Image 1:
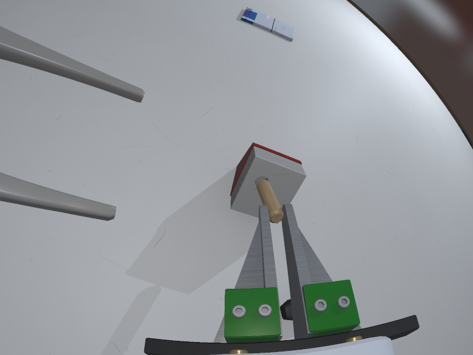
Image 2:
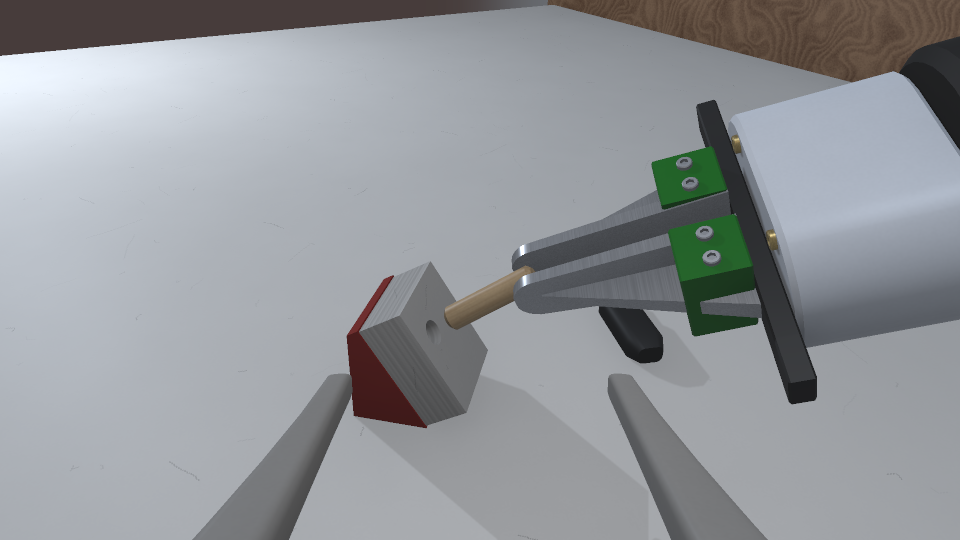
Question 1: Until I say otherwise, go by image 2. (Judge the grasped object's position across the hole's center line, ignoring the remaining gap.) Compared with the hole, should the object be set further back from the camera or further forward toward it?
Further back
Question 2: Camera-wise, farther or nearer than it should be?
Nearer
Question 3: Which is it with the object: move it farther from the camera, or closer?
Move it farther from the camera, 2.4 mm.
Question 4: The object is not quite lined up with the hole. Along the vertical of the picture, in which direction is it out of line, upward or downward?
Upward
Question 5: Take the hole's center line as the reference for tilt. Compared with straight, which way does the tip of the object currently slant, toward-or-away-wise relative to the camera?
Toward the camera
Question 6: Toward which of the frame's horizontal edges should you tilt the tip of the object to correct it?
Toward the top edge
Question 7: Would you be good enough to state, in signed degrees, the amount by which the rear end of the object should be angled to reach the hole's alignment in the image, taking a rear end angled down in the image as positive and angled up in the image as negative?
+6°
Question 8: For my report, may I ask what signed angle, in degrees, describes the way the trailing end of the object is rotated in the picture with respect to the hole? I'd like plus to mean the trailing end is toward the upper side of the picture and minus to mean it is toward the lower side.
+6°
